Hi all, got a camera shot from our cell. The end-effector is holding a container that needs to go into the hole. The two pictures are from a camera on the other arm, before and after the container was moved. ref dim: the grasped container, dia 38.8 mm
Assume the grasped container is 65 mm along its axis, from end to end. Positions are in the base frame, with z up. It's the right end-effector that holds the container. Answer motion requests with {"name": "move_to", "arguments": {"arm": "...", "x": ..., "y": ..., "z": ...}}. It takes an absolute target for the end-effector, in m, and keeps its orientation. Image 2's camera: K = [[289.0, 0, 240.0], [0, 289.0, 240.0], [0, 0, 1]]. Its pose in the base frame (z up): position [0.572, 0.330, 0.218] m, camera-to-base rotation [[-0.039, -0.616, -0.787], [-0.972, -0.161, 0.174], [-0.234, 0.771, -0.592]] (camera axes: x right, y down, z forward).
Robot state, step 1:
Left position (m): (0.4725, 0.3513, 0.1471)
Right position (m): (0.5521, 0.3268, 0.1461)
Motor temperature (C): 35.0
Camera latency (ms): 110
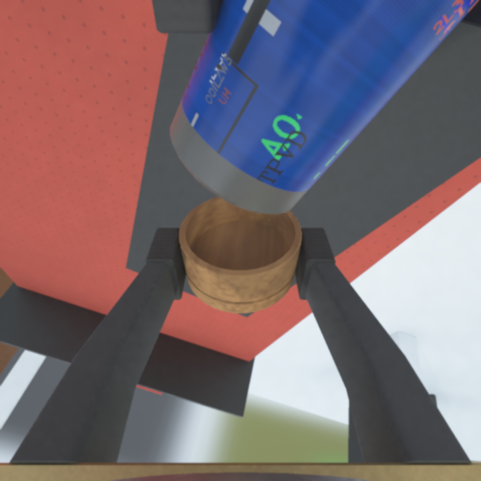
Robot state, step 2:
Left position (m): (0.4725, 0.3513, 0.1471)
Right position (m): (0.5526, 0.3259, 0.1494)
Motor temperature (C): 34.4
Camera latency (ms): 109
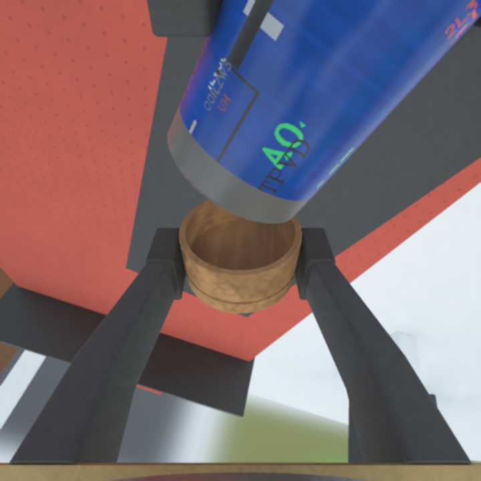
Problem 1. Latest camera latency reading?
109 ms
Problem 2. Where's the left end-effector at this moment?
(0.4725, 0.3513, 0.1471)
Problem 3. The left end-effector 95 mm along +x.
{"name": "move_to", "arguments": {"arm": "left", "x": 0.5675, "y": 0.3513, "z": 0.1471}}
